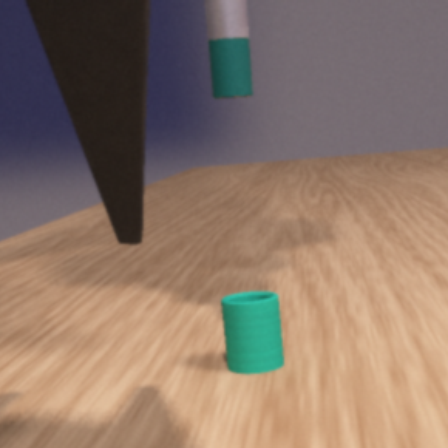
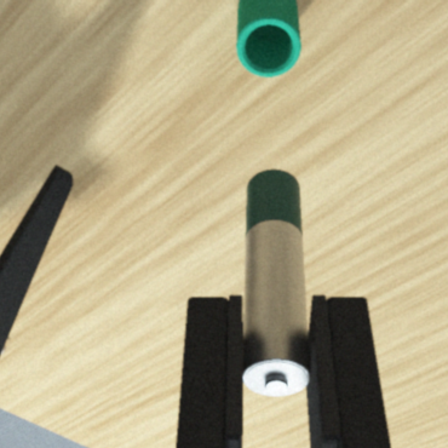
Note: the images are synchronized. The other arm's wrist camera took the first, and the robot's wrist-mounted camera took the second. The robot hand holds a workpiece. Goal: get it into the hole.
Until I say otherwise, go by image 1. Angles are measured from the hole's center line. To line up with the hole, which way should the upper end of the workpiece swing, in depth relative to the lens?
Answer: Away from the lens
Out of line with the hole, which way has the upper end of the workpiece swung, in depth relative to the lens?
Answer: Toward the lens
